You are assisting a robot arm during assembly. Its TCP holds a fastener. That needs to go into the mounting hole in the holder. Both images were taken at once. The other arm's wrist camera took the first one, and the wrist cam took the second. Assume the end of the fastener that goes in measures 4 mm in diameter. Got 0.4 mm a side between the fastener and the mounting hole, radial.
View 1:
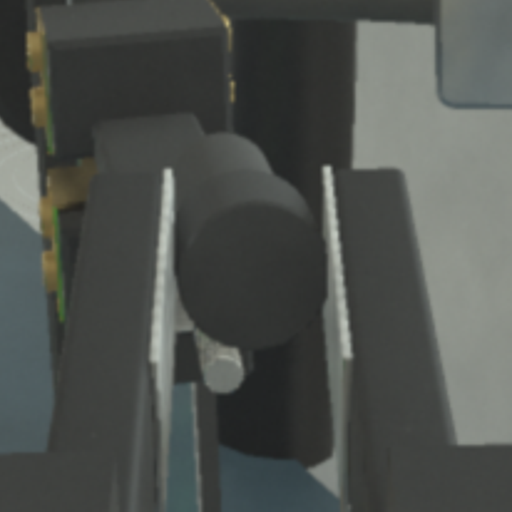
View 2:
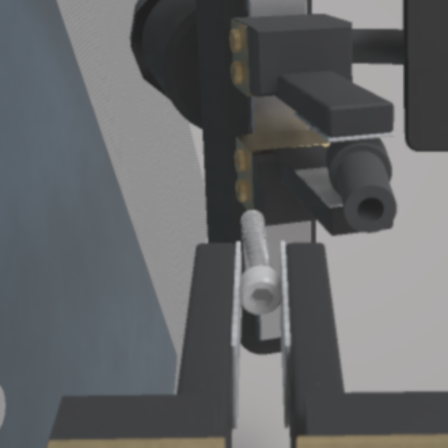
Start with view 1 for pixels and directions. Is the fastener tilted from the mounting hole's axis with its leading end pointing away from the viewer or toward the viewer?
away

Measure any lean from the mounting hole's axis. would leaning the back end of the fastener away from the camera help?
yes
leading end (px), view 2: (252, 219)
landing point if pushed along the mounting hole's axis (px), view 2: (252, 212)
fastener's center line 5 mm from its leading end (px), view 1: (217, 351)
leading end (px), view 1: (223, 375)
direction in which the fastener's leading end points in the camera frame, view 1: [0.14, 0.21, -0.97]
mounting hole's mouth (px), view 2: (370, 209)
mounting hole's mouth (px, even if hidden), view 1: (220, 181)
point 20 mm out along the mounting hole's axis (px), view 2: (386, 268)
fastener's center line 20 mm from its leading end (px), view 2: (259, 281)

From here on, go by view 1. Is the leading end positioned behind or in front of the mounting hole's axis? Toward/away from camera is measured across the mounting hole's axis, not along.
behind
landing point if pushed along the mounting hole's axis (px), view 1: (227, 389)
